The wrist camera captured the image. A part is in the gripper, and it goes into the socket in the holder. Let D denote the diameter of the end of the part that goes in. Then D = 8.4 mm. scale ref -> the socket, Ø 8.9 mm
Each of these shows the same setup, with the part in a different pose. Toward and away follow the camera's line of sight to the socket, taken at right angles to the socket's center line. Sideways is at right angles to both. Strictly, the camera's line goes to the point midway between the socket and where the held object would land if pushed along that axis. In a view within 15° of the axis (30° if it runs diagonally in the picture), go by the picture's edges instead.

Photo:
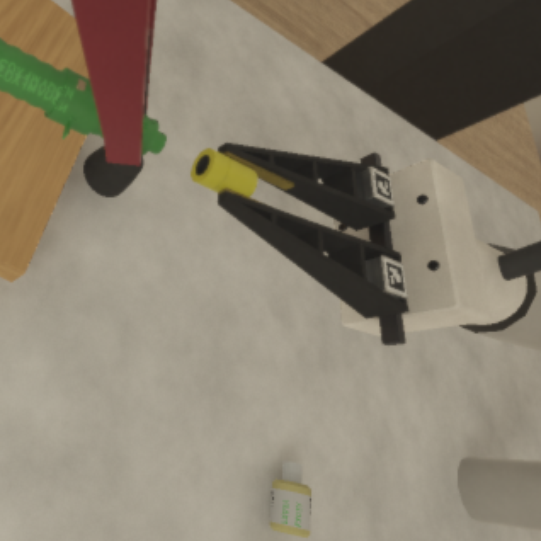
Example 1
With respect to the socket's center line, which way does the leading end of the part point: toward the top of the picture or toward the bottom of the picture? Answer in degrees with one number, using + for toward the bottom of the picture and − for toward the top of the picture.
0
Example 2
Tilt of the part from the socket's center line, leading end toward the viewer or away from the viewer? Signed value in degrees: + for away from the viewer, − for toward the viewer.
0
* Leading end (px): (160, 144)
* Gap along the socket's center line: 20.6 mm

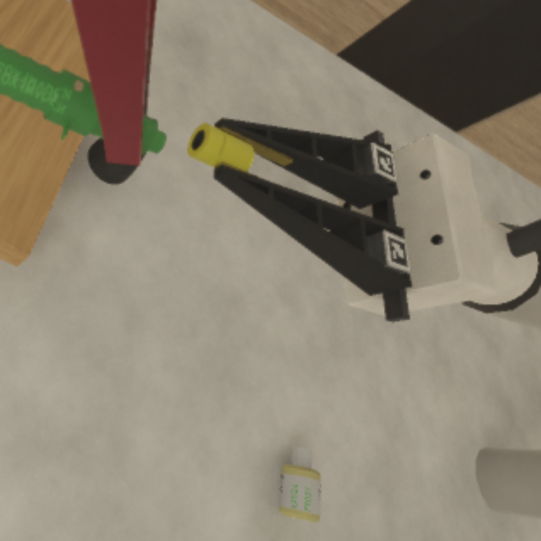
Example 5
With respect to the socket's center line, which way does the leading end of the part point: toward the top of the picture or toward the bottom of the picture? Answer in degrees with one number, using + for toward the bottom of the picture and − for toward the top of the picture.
0
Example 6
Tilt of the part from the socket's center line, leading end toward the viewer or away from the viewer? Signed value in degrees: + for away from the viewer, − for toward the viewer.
0
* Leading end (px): (160, 143)
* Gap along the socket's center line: 17.0 mm

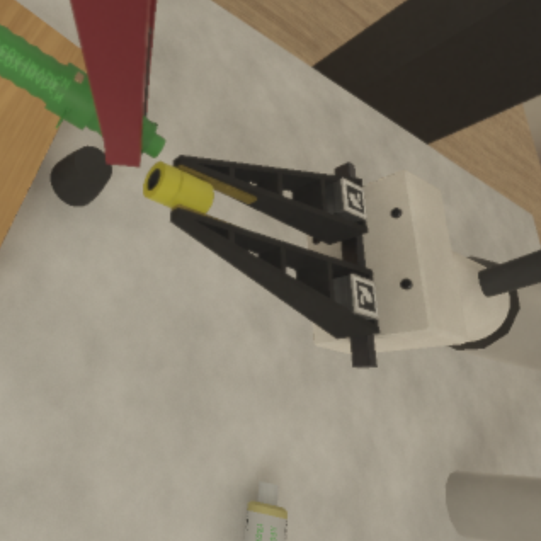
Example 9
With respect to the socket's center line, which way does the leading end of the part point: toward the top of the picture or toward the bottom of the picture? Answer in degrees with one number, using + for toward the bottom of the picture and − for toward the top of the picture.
6
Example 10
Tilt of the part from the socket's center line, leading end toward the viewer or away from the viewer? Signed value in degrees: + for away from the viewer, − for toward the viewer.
-10
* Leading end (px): (159, 148)
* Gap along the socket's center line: 1.0 mm

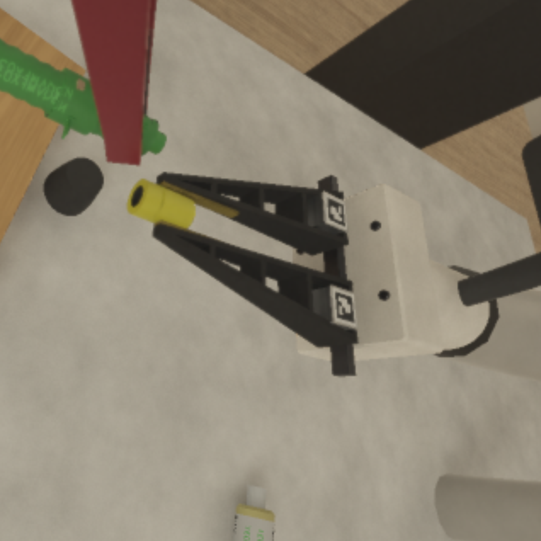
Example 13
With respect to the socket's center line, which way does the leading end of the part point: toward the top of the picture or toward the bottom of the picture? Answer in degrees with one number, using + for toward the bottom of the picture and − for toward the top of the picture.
0
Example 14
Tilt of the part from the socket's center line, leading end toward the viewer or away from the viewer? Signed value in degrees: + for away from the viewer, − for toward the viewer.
-1
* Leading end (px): (160, 144)
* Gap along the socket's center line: 0.2 mm

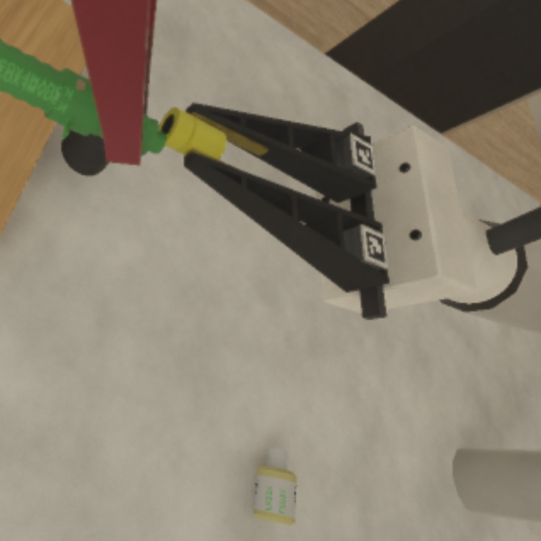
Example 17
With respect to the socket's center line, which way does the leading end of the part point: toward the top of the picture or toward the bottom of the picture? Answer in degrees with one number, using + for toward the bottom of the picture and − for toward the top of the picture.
0
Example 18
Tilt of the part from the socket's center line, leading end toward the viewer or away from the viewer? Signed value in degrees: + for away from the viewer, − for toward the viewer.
0
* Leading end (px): (160, 144)
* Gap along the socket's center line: 0.2 mm
